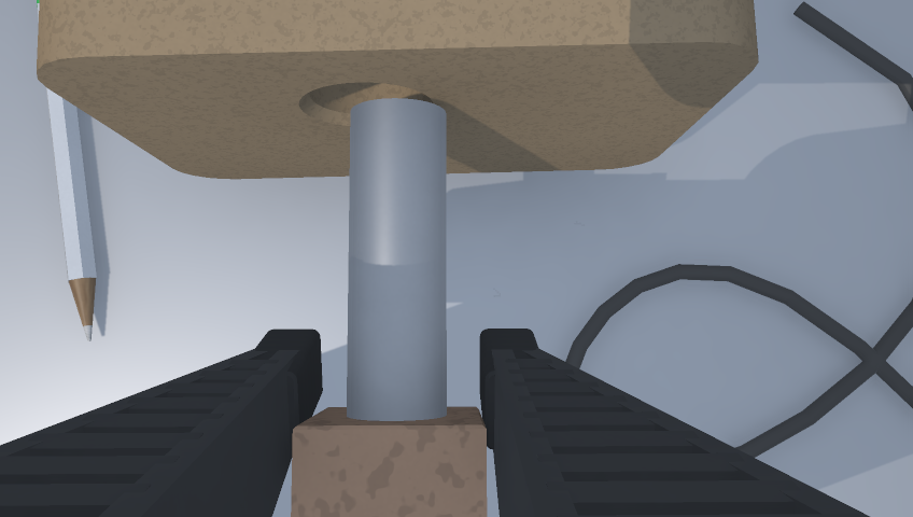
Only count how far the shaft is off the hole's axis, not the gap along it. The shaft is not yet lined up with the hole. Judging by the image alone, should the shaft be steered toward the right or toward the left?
Toward the left
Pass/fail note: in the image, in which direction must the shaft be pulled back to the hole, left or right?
Left
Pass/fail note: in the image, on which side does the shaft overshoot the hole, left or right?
Right
